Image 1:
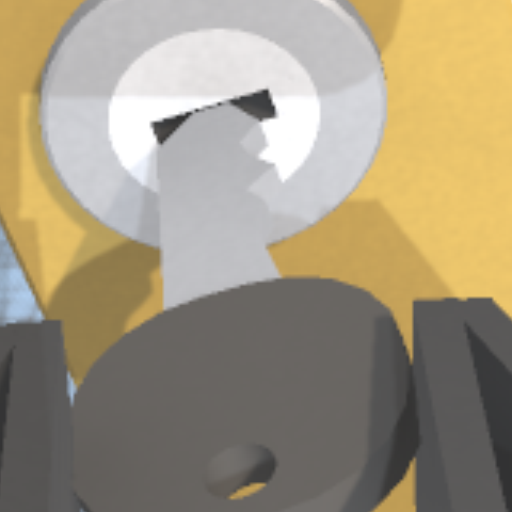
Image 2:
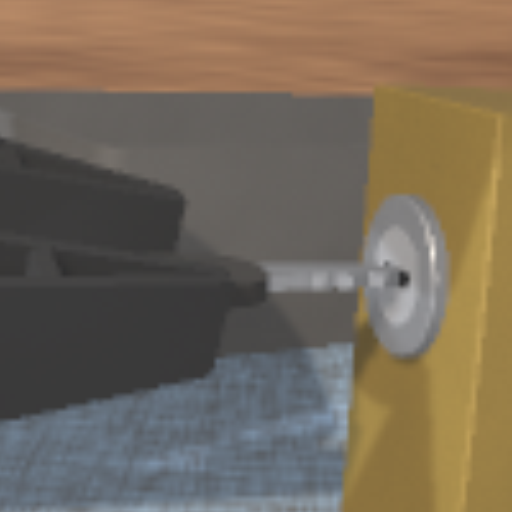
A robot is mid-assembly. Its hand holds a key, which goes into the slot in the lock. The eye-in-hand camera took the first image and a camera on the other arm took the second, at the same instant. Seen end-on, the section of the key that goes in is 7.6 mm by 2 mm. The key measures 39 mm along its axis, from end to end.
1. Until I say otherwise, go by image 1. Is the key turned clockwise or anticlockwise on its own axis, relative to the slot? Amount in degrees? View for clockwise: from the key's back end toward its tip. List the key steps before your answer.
Across its tip, its midline runs from (198,124) to (232,114)
Matched to the slot, that would run from (198,124) to (232,114)
So it's rolled about 0°
Answer: 0°

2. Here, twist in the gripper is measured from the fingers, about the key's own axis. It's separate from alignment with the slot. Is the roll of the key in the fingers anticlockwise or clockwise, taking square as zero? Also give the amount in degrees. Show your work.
Across its tip, its midline runs from (198,124) to (232,114)
Square in the fingers, that would run from (198,120) to (233,118)
So it's rolled about 15° anticlockwise
Answer: Anticlockwise, 15°

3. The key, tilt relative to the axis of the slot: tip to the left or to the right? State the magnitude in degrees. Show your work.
Tip at (215,119)
30 mm back along its center line: (242,428)
If it were straight, that would be at (242,428)
The difference has a component of 0.4 px to the left
At about 18.51 px/mm, that's 0.4 / 18.51 = 0.0 mm
Its back end leans asin(0.0 / 30) = 0° that way
Answer: 0°

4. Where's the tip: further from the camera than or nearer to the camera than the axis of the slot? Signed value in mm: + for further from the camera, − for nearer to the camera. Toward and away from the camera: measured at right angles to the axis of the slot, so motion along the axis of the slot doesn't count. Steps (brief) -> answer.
Image 1: tip at (215,119), slot at (213,119)
Image 2: tip at (395,275), slot at (395,275)
Let g be the gap along the axis, d the offset away from image 1's camera, and s the offset to the right in image 1
s ≈ 0.1 mm
In image 1 it looks 0.0 mm out along the axis: 0.56 g + 0.83 d = 0.0
In image 2 it looks 0.1 mm out along the axis: 0.9 g + 0.2 d - 0.39 s = 0.1
Solving: g = 0.2 mm, d = -0.1 mm
Answer: -0.1
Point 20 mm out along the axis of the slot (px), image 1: (230,312)
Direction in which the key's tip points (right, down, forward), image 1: [-0.01, -0.61, 0.79]
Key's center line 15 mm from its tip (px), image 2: (293,277)
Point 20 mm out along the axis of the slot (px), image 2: (258,278)
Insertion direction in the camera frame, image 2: [0.92, 0.02, 0.38]
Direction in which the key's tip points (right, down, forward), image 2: [0.92, 0.02, 0.38]
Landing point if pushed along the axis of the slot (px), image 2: (396,275)
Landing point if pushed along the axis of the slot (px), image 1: (215,118)
